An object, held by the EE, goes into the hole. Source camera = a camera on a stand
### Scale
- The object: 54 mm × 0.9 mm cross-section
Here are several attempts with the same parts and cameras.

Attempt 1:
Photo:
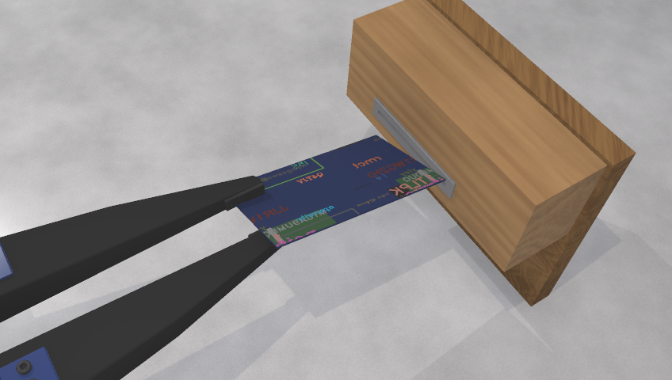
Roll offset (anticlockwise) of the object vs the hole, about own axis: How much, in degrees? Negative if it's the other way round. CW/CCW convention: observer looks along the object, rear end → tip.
21
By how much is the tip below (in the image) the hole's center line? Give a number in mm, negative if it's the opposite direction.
3.9
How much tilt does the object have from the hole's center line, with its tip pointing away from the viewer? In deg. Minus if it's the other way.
4
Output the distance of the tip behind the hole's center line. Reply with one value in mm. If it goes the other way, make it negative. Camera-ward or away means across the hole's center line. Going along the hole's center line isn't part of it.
-9.3
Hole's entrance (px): (410,146)

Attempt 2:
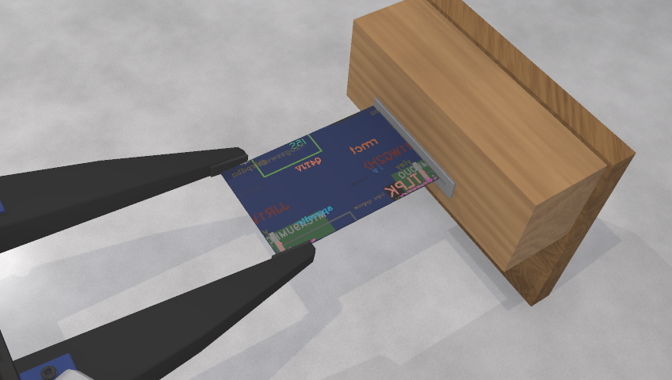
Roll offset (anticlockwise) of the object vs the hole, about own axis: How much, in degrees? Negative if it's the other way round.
0
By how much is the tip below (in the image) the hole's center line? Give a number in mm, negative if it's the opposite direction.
-3.8
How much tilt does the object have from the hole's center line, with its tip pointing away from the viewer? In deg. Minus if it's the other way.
0
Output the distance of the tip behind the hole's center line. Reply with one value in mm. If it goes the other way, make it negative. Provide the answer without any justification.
-3.0
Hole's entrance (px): (410,146)

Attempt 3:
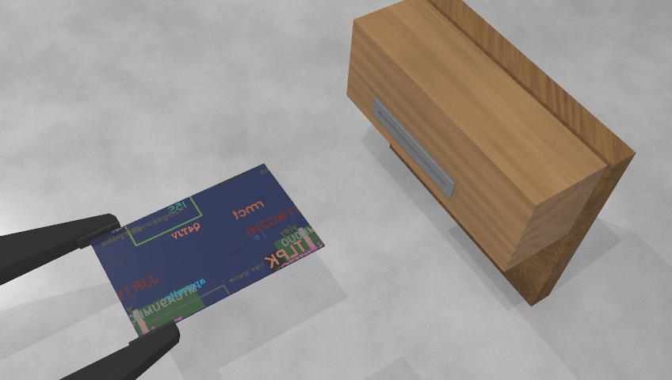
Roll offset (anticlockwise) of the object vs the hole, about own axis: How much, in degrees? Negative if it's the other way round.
0
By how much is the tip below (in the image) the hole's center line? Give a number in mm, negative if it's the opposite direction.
0.0
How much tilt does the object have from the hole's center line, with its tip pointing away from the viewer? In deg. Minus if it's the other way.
0
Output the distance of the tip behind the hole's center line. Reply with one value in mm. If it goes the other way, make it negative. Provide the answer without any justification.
0.0
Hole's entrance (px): (410,146)

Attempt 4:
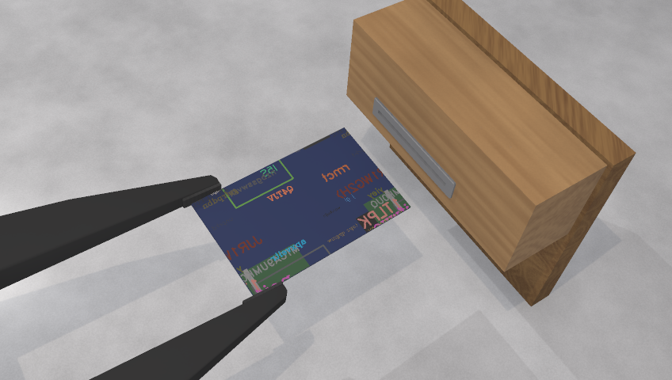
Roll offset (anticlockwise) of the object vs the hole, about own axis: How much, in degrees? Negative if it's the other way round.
-6
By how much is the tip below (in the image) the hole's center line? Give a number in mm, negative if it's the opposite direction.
1.4
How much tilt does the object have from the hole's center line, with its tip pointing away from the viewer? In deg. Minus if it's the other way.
2
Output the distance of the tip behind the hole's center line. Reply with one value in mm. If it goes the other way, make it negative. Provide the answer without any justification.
2.3
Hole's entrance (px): (410,146)

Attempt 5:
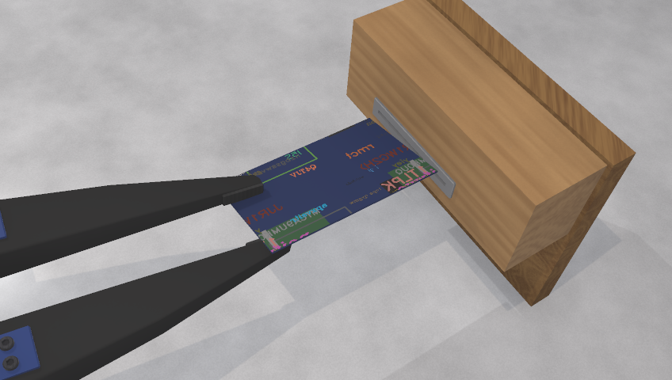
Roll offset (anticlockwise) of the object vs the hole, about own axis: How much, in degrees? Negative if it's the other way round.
15
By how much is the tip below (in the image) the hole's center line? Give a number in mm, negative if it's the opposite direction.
-3.2
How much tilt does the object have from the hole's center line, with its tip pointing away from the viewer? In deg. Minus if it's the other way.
0
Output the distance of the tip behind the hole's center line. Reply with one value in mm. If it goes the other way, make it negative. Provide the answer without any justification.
-7.7
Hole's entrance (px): (410,146)

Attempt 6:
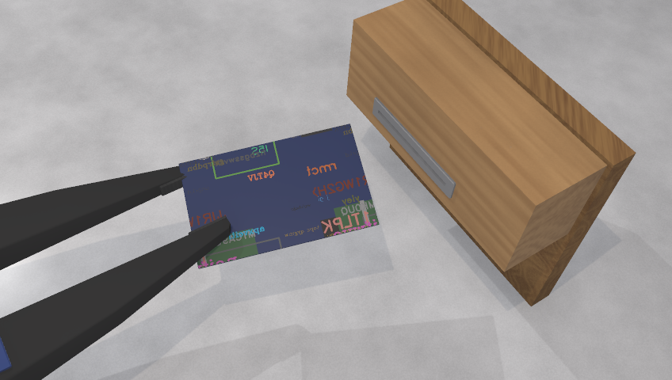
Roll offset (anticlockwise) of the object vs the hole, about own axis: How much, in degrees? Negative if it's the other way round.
-14
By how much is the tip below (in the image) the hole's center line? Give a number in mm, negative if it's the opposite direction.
1.7
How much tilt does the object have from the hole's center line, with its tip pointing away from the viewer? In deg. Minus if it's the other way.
-17
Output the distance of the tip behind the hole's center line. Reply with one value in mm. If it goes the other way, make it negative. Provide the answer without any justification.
2.6
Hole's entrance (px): (410,146)

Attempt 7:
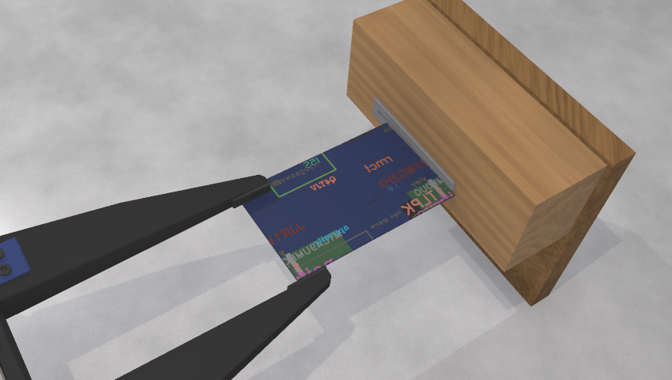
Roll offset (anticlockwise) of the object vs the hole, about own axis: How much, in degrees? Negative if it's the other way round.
1
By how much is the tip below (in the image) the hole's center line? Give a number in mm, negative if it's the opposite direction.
6.7
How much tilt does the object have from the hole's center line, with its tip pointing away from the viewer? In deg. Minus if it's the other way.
0
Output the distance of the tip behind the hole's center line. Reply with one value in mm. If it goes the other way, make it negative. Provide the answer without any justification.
-6.7
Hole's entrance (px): (410,146)

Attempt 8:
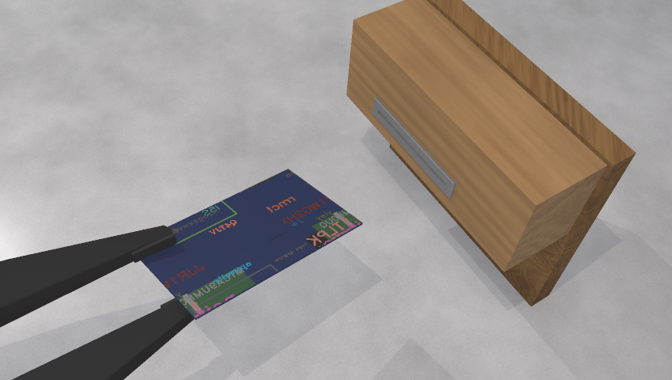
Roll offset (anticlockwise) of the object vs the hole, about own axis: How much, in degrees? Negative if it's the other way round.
14
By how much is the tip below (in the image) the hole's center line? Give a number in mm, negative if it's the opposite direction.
2.8
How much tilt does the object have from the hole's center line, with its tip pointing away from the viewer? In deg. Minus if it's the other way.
10
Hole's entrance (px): (410,146)
